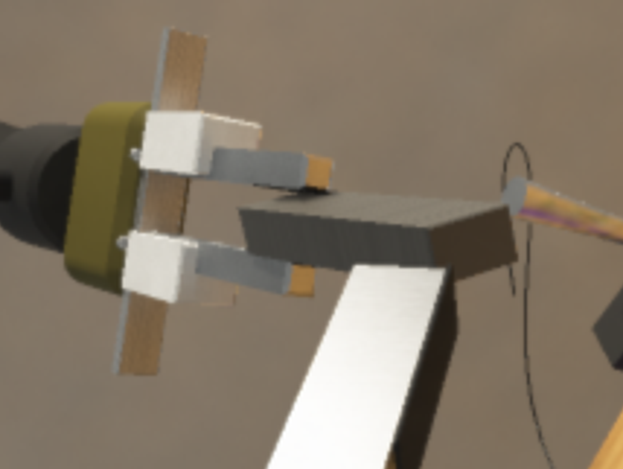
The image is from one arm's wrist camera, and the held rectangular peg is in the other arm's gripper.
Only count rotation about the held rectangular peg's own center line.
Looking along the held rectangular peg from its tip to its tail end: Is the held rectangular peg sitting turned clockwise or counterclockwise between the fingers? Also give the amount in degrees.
Counterclockwise, 22 deg

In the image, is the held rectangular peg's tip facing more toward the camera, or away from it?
Toward
